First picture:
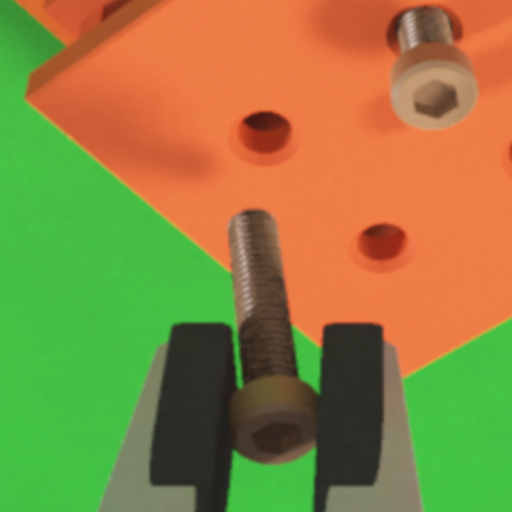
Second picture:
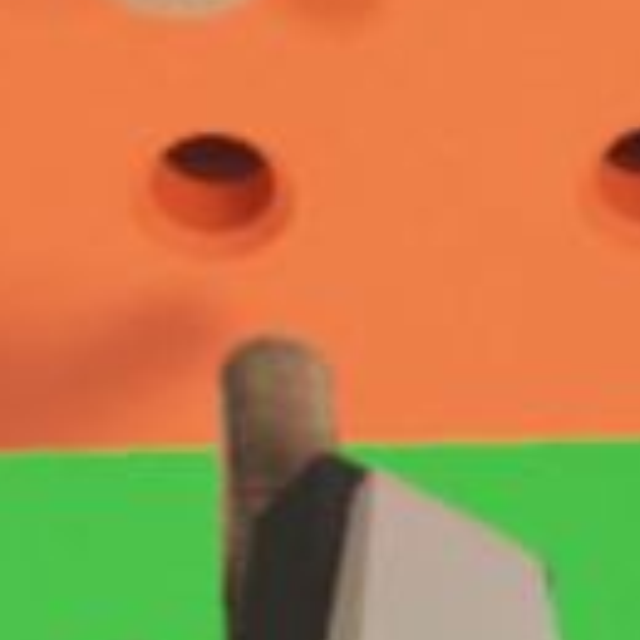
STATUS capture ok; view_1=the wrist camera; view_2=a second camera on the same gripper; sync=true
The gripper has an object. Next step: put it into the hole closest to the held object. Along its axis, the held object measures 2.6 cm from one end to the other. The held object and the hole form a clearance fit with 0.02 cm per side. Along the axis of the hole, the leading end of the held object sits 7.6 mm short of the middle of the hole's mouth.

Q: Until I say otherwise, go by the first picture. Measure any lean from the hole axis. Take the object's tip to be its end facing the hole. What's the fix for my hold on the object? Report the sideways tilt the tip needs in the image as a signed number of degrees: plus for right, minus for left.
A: 5°
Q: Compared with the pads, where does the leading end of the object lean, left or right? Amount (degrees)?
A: 9° left
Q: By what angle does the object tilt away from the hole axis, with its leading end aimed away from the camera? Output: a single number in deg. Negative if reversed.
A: 0
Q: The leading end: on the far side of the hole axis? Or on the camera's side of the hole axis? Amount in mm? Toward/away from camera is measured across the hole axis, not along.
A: 4.6 mm to the far side
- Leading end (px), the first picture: (252, 225)
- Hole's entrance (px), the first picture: (265, 138)
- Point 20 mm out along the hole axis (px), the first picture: (266, 282)
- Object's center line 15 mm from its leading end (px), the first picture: (266, 341)
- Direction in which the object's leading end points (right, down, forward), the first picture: [-0.16, -0.61, 0.78]
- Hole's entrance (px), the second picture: (212, 195)
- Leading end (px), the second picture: (275, 377)
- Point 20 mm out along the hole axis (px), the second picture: (193, 508)
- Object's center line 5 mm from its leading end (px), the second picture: (279, 450)
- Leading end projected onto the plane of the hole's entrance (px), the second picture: (278, 266)
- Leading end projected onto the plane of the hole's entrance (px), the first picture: (252, 174)
